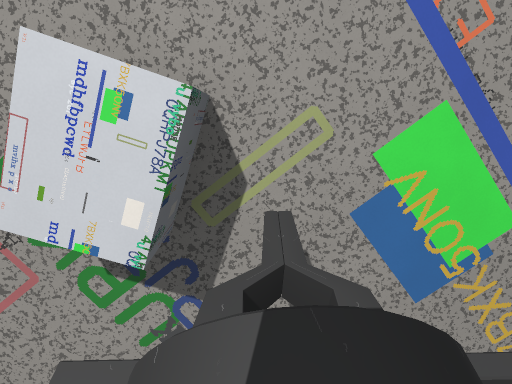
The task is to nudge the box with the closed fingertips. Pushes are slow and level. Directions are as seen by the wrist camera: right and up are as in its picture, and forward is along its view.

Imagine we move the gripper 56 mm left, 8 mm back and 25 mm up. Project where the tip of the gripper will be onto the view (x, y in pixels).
(121, 160)

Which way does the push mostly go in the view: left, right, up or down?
left

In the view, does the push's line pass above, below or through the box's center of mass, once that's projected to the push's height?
Through it

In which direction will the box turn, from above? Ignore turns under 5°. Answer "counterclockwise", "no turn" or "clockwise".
no turn

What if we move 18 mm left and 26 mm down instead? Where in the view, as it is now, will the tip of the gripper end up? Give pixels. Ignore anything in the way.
(229, 294)

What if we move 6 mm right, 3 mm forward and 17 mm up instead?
(291, 183)
